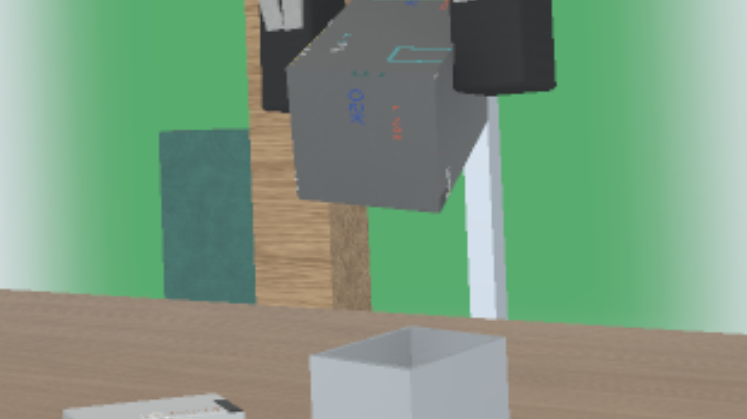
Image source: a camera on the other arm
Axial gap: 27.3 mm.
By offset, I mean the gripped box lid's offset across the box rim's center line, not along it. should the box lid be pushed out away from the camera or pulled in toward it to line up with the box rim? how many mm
pushed out away from the camera, 4.7 mm
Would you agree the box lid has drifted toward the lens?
Yes
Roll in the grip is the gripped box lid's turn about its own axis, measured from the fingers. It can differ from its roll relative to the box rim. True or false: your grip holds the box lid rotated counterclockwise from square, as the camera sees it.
True
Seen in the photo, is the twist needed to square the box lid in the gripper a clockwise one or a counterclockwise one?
It's a clockwise twist.
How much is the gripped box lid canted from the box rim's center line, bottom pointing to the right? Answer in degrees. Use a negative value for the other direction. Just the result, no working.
0.7
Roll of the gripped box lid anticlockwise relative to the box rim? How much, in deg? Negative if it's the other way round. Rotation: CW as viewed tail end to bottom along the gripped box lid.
15.2
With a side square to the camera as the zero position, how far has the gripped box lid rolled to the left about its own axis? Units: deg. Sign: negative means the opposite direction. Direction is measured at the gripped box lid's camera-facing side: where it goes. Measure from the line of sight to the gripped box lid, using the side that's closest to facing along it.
16.0
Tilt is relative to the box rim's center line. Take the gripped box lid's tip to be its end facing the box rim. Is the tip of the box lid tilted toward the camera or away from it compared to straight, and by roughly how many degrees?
Away from the camera, 21.9°
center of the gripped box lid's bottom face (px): (397, 159)
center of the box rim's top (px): (410, 346)
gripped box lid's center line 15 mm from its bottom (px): (391, 60)
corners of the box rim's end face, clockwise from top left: (309, 355), (410, 325), (505, 337), (409, 370)
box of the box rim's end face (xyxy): [309, 325, 505, 370]
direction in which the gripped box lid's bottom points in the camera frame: [0.14, 0.93, 0.33]
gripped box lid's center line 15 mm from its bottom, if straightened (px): (392, 54)
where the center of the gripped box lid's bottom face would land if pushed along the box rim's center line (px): (405, 352)
